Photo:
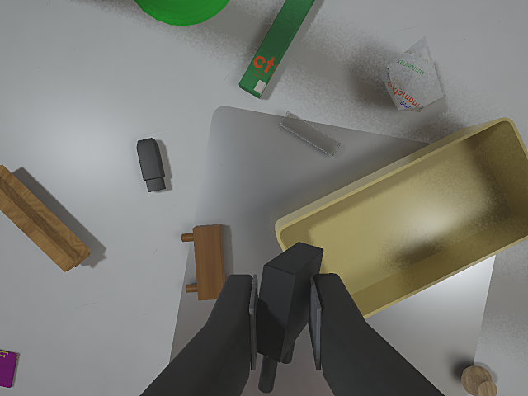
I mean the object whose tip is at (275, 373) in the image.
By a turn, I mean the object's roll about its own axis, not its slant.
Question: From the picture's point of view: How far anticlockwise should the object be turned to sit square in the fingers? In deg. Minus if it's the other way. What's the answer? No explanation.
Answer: 24

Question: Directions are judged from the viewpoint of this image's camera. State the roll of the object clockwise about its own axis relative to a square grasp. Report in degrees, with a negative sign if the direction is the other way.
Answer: 24
